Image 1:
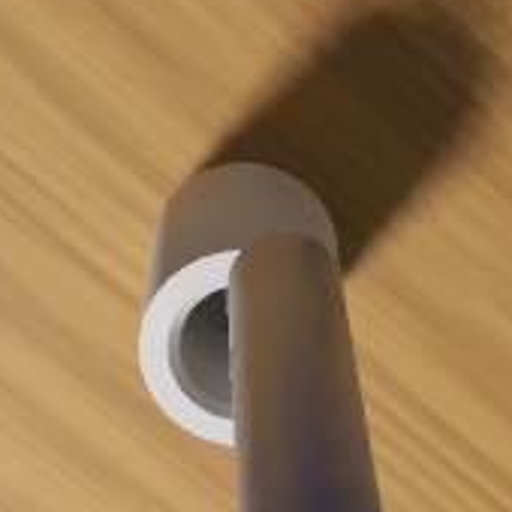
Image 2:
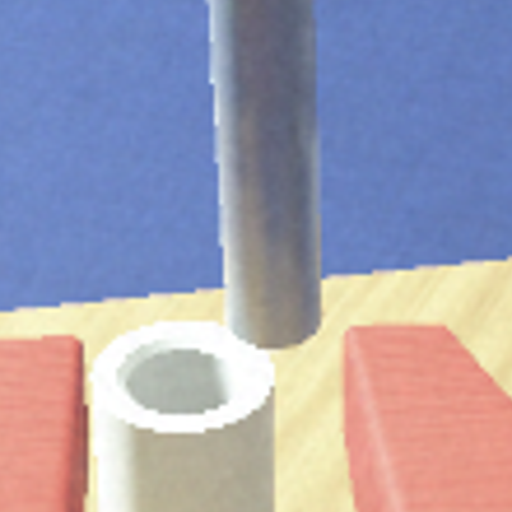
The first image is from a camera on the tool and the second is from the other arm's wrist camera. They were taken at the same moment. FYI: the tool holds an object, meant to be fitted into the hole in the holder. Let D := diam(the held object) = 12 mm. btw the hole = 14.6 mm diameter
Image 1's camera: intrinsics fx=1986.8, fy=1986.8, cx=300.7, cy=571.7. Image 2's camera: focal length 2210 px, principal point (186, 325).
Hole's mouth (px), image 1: (244, 350)
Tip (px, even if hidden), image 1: (283, 280)
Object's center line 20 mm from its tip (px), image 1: (292, 360)
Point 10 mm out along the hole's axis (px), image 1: (244, 386)
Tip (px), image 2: (274, 329)
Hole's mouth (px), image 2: (182, 374)
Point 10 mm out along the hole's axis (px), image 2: (180, 311)
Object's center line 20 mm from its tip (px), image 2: (269, 198)
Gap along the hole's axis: 7.8 mm
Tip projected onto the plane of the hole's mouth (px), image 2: (275, 379)
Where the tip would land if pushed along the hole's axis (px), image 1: (282, 255)

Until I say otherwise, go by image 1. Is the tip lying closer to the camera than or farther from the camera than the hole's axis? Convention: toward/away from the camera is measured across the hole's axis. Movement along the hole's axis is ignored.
Closer

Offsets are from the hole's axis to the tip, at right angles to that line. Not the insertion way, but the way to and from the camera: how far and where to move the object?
11.0 mm farther from the camera

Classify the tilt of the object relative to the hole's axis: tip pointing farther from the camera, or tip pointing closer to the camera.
Closer

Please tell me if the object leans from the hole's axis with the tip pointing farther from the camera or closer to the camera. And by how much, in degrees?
2° closer

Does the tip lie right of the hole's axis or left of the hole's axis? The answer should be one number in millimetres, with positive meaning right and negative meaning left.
4.4

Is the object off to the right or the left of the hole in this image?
The right

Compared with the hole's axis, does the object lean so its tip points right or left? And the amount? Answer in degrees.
1° left

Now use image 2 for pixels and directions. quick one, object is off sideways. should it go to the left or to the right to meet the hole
to the left
